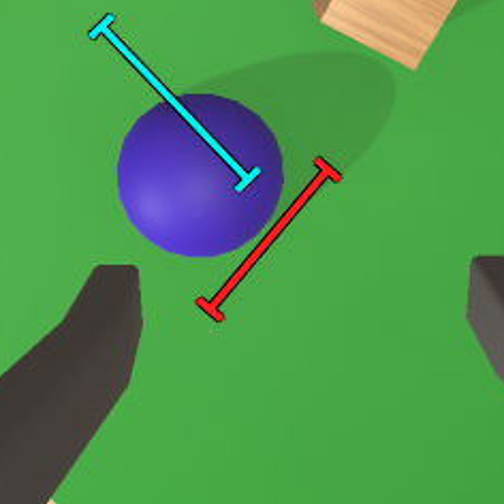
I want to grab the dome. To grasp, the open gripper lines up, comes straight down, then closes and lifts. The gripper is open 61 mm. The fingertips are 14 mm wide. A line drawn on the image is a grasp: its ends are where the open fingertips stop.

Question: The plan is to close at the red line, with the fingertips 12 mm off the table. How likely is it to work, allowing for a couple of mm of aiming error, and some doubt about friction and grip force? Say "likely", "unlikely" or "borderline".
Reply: unlikely
